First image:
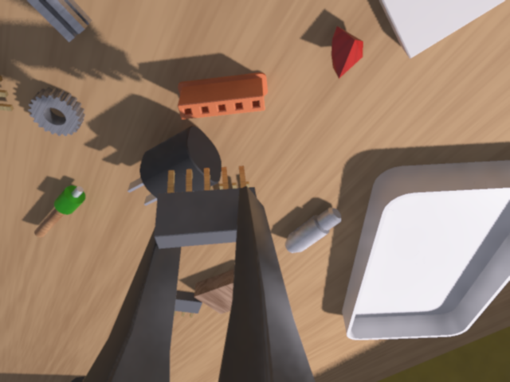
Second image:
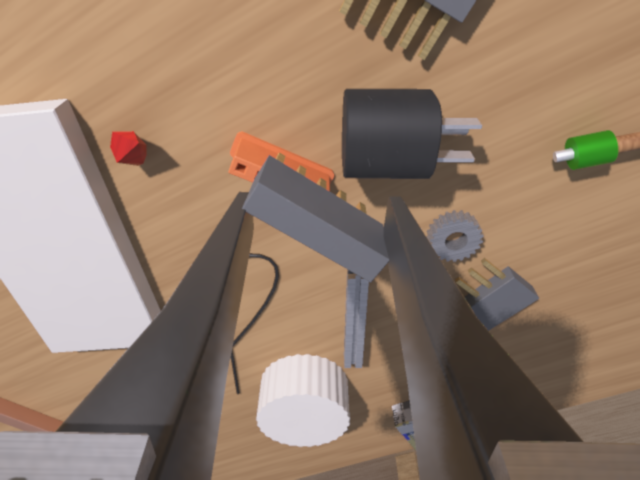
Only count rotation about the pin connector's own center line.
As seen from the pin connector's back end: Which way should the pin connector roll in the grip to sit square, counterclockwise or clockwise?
Counterclockwise
